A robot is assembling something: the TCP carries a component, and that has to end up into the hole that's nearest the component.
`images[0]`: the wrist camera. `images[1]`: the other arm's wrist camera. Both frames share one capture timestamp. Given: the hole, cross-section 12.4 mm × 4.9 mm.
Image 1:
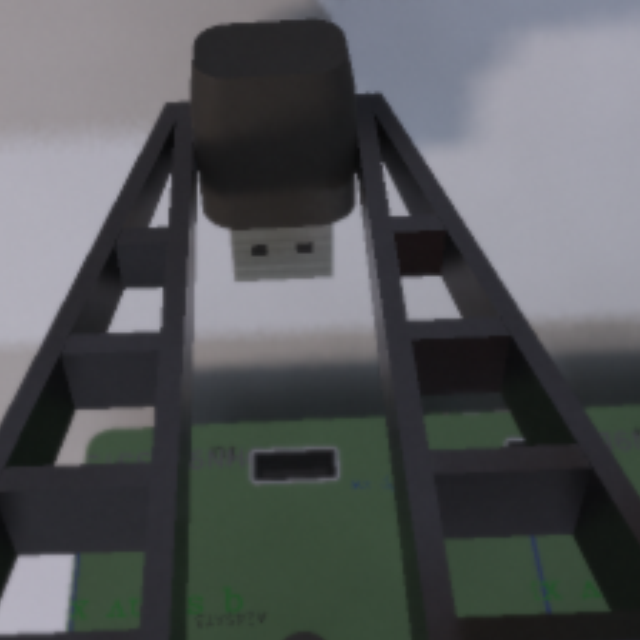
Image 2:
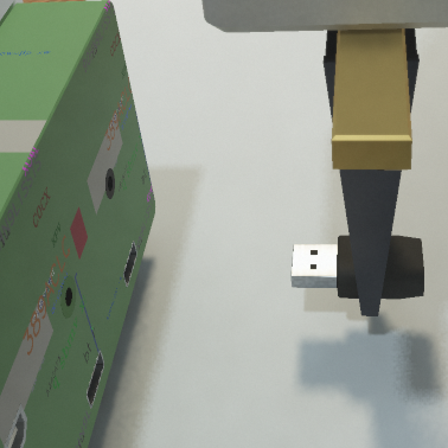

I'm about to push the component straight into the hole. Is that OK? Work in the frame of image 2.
Yes. It's lined up and straight, so push it straight in.
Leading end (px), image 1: [283, 266]
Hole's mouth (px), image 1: [294, 465]
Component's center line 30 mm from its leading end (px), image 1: [271, 76]
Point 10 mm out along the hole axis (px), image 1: [292, 426]
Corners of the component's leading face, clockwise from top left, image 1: [234, 255], [331, 250], [333, 278], [234, 283]
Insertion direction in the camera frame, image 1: [0.05, 0.75, 0.66]
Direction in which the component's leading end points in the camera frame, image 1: [0.06, 0.75, 0.66]
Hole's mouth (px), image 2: [130, 263]
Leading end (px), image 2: [292, 265]
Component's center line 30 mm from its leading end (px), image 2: [407, 266]
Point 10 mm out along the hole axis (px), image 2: [165, 264]
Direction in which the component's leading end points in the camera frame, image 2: [-0.99, 0.01, 0.14]
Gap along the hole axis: 44.6 mm
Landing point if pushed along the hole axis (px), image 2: [130, 263]
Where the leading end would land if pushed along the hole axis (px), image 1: [293, 465]
